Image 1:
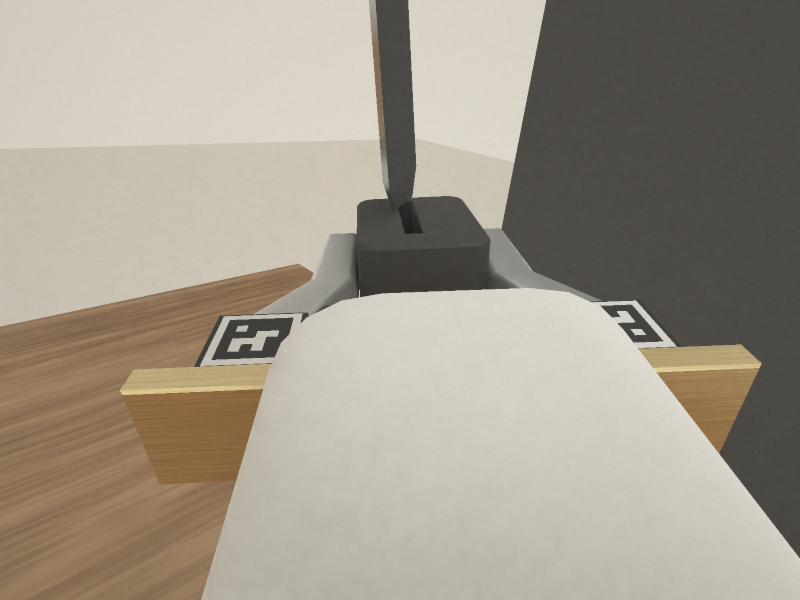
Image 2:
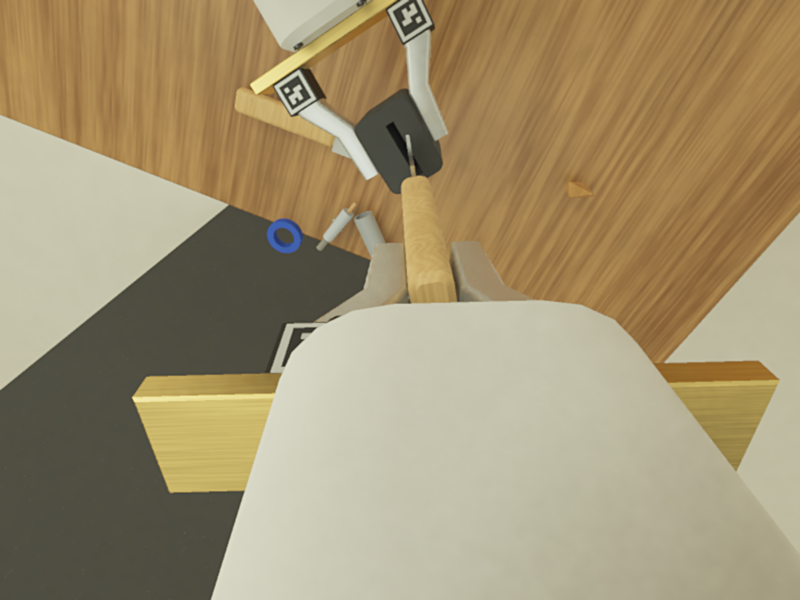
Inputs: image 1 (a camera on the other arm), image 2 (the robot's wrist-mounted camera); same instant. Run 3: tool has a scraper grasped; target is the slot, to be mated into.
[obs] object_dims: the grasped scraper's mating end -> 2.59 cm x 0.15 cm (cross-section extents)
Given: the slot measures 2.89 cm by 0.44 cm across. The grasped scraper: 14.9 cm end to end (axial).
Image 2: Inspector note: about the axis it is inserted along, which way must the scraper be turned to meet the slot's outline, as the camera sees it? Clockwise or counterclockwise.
counterclockwise
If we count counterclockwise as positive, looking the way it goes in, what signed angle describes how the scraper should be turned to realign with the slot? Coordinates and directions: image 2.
21.2°
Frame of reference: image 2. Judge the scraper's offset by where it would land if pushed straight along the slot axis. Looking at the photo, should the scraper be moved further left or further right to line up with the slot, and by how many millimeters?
Further left, 3.5 mm
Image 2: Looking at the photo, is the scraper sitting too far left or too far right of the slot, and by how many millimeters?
Too far right, 3.5 mm
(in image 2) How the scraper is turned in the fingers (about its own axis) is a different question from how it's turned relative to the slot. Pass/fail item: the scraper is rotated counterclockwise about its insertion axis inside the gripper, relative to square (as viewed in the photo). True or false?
True
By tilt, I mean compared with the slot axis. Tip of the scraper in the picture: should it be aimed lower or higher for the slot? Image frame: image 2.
lower
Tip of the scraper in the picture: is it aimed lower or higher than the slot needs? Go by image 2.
higher
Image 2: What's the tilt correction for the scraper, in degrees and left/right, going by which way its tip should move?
3.6° right
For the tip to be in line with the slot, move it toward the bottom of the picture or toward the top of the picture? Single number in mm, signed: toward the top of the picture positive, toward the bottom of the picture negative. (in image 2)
3.6
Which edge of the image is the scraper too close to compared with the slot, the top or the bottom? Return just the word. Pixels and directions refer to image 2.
bottom
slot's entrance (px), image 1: [408, 215]
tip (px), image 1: [402, 203]
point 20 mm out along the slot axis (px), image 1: [407, 136]
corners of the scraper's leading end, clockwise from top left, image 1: [392, 210], [409, 196], [412, 196], [394, 210]
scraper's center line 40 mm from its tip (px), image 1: [392, 37]
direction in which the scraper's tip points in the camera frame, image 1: [0.06, 0.91, 0.40]
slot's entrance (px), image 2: [404, 149]
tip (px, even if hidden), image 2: [411, 157]
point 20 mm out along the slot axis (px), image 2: [403, 157]
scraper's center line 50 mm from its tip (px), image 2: [416, 187]
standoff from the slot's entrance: 2.0 mm
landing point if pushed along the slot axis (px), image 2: [411, 157]
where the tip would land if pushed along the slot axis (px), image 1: [402, 210]
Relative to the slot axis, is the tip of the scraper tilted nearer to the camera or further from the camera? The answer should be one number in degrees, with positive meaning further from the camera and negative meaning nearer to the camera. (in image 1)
-3.5
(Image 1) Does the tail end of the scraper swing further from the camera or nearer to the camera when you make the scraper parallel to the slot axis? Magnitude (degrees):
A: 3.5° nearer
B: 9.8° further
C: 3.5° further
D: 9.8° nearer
A
